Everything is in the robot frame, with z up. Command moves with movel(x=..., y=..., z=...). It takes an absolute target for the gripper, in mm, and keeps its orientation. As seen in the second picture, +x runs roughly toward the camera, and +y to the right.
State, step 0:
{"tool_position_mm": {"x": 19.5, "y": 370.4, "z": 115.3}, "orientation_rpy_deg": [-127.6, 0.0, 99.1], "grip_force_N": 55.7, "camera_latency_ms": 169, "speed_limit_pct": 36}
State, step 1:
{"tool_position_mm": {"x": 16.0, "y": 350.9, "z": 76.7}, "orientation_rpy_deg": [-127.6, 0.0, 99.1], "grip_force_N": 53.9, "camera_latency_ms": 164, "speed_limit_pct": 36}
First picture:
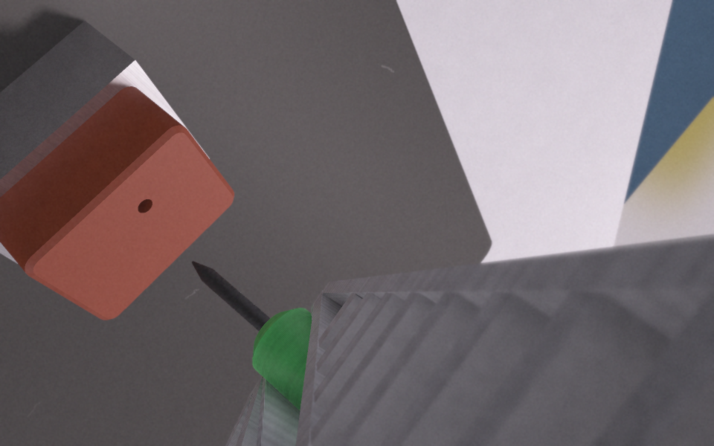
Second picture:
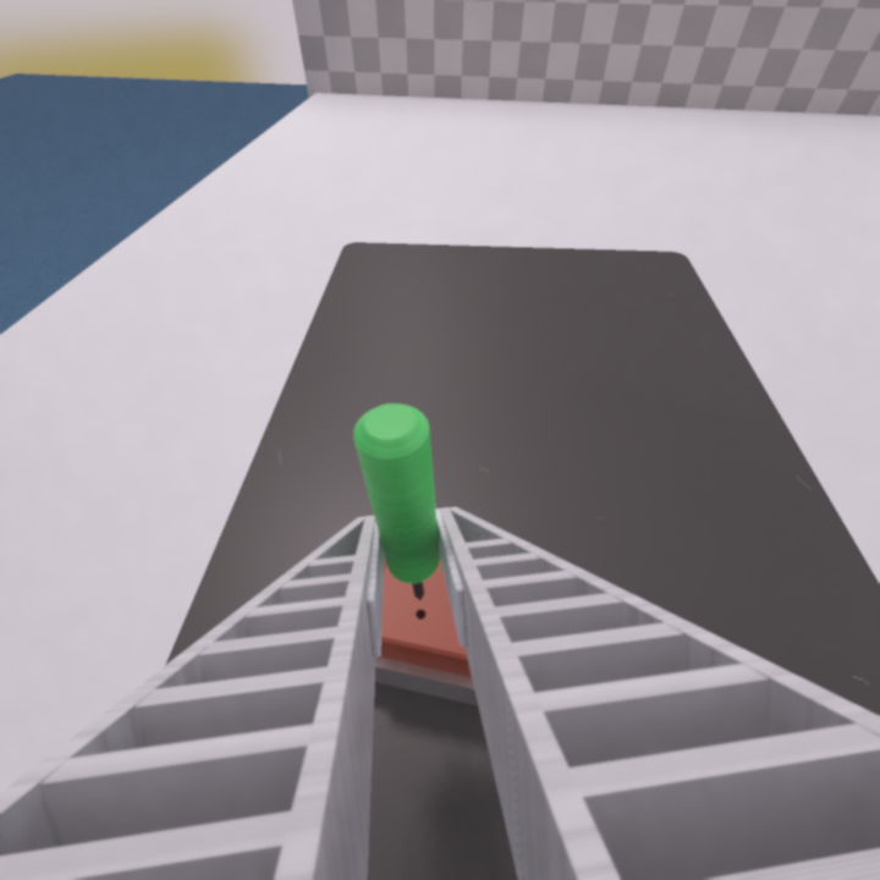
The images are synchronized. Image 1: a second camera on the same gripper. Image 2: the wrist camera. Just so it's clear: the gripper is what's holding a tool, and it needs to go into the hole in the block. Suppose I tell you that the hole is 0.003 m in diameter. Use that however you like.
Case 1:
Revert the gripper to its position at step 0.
movel(x=19.5, y=370.4, z=115.3)
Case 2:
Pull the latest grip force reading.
53.9 N
